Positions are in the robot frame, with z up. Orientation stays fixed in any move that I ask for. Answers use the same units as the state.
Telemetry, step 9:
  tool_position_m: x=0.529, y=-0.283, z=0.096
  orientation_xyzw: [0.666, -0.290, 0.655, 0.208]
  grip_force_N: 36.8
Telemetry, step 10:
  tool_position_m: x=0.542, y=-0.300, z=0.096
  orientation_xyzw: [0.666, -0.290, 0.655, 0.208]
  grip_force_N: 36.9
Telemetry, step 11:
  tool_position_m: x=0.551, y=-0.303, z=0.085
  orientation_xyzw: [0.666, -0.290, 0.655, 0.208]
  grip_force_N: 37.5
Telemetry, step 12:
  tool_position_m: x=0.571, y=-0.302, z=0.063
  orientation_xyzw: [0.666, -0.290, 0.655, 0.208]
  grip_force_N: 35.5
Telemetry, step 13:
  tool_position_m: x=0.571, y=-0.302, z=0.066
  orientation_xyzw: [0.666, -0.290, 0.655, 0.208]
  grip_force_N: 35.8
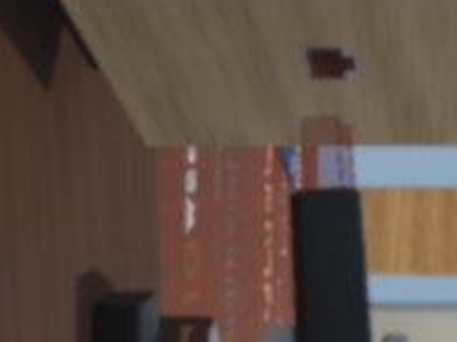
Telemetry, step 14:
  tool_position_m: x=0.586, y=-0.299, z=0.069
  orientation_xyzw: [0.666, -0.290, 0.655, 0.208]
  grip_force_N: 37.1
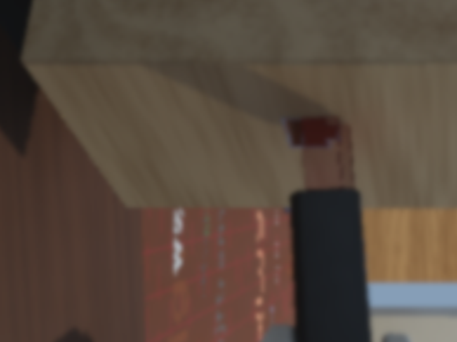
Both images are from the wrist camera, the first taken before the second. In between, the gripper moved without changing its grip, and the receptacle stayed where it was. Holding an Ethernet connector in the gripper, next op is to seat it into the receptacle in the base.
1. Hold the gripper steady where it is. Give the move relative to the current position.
x=0.000, y=0.000, z=0.000
